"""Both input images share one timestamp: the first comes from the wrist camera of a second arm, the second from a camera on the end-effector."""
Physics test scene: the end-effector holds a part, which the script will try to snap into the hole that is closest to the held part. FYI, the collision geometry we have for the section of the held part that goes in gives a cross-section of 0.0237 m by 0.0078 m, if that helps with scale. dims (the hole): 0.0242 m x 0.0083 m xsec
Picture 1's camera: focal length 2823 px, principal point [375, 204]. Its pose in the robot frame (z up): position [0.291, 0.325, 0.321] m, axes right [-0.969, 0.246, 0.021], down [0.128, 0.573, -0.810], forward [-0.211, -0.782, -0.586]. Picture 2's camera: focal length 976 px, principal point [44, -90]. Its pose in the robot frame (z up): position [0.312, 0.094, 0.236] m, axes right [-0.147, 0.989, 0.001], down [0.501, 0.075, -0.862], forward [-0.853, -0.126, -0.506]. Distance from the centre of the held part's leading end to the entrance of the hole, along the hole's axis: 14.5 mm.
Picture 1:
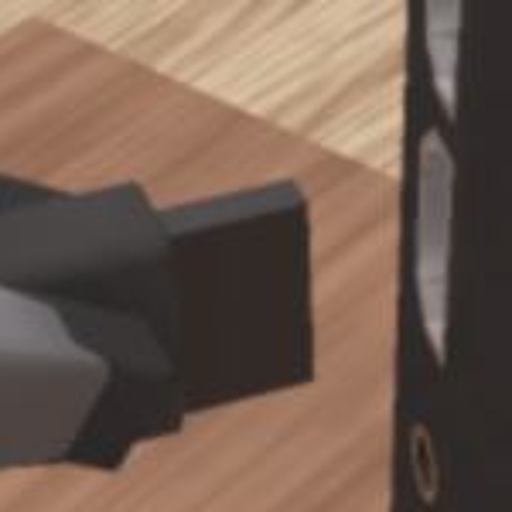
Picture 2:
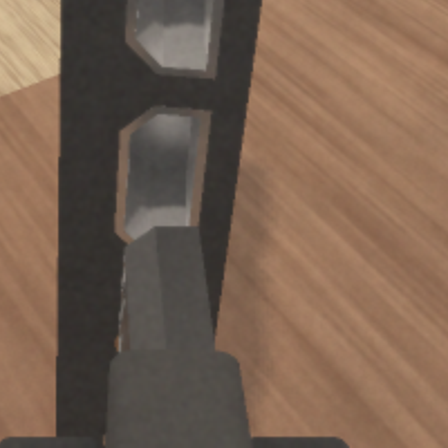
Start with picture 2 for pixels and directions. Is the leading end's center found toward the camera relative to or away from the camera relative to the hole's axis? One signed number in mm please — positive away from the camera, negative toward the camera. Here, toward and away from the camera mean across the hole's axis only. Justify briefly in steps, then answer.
Picture 2: leading end at [155, 294], hole at [159, 187]
Picture 1: leading end at [300, 272], hole at [433, 238]
Let g be the gap along the axis, d the offset away from picture 2's camera, and s the offset to the right in picture 2
s ≈ 0.0 mm
In picture 2 it looks 11.8 mm out along the axis: 0.72 g + 0.7 d = 11.8
In picture 1 it looks 1.5 mm across the axis (down is positive): 0.81 d + 0.59 s = 1.5
Solving: g = 14.6 mm, d = 1.9 mm
=> 1.9
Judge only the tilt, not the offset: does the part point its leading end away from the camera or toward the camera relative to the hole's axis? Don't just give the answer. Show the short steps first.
If it were straight, the part would be seen about 52° from end-on
It's seen about 54° from end-on
Its rear end leans 54 - 52 = 2° away from the camera, so its leading end points toward the camera
=> Toward
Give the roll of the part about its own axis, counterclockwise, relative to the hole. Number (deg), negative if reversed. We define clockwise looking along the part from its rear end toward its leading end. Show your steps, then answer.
Across its leading end, its midline runs from [121, 293] to [189, 294]
Matched to the hole, that would run from [121, 293] to [189, 294]
So it's rolled about 0°
=> 0
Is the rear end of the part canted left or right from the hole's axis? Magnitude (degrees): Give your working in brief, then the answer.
Leading end at [155, 294]
10 mm back along its center line: [162, 376]
If it were straight, that would be at [152, 373]
The difference has a component of 10.2 px right
At about 9.58 px/mm, that's 10.2 / 9.58 = 1.1 mm
Its rear end leans asin(1.1 / 10) = 6° that way, so its leading end points left
=> Right, 6°
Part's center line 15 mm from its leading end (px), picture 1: [163, 306]
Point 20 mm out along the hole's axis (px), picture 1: [249, 265]
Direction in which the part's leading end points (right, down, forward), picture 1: [0.93, -0.23, 0.29]
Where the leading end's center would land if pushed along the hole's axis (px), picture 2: [159, 197]
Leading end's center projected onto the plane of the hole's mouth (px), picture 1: [433, 252]
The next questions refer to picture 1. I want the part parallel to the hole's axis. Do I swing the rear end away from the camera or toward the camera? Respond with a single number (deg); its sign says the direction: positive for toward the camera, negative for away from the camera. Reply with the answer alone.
-4
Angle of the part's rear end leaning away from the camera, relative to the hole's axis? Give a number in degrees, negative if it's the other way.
-4
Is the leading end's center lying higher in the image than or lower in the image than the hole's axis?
Lower
